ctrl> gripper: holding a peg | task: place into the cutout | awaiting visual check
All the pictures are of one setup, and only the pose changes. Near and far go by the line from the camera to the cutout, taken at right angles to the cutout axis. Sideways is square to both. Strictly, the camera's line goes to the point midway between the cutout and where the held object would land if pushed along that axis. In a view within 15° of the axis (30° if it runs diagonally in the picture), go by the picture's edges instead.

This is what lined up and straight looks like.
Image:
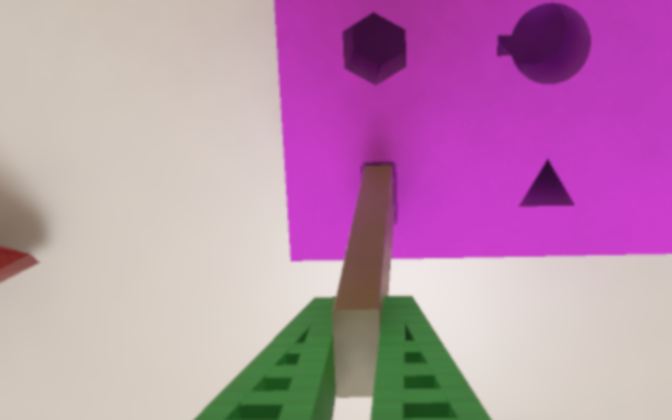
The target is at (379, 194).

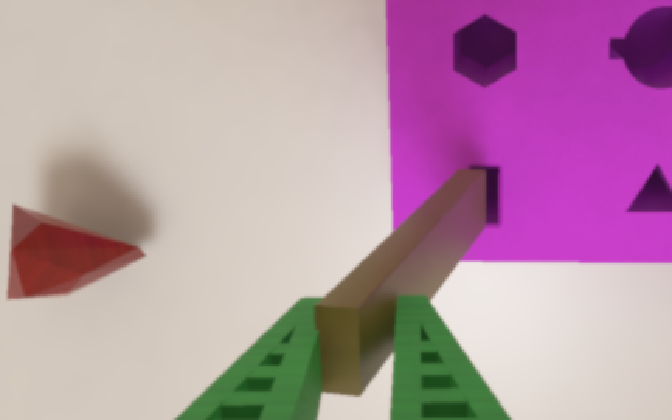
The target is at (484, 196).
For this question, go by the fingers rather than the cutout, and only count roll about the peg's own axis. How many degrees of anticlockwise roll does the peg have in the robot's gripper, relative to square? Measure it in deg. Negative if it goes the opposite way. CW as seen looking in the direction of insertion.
0

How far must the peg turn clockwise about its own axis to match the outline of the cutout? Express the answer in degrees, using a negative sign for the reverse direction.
0

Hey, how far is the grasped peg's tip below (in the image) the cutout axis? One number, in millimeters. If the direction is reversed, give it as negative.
-0.3

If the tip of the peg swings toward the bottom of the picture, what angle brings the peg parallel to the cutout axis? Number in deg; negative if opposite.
0
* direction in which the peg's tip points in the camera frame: [0.30, -0.29, 0.91]

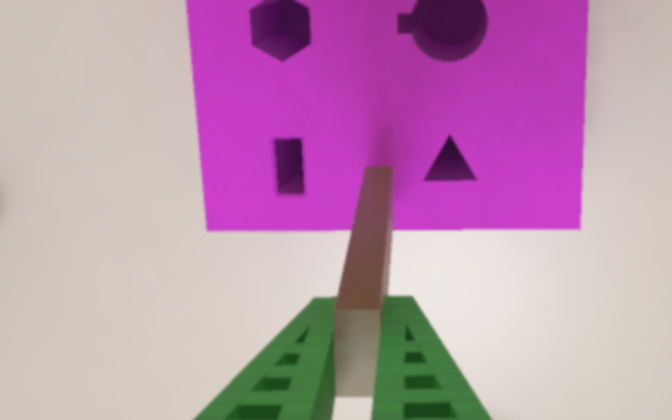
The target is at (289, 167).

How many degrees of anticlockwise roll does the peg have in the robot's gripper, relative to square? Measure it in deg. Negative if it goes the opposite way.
-1

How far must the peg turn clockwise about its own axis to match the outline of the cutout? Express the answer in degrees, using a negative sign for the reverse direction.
-1
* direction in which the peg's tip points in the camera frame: [0.04, -0.31, 0.95]
